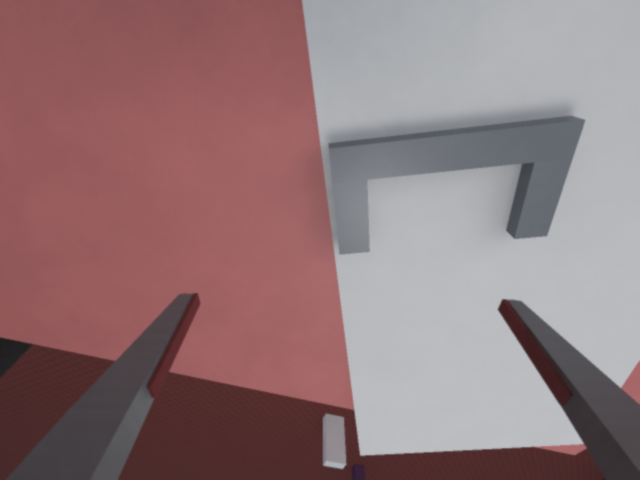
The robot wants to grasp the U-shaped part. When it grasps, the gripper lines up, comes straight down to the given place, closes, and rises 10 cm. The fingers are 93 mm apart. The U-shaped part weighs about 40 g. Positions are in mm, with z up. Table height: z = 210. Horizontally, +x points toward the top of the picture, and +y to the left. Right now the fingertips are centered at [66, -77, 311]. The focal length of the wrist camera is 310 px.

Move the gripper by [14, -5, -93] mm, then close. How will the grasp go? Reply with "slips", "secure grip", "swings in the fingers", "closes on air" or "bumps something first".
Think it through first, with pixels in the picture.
Open fingertips: [261, 157] and [434, 161]
Their height above the table: 8 mm
Way in: a finger hits the U-shaped part at [437, 166].
Answer: bumps something first
